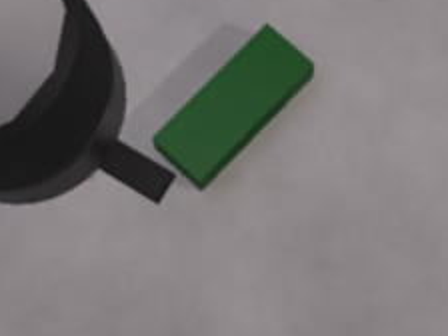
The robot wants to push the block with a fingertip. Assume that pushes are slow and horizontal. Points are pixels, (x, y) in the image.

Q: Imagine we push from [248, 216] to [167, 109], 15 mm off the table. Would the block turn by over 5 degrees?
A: Yes
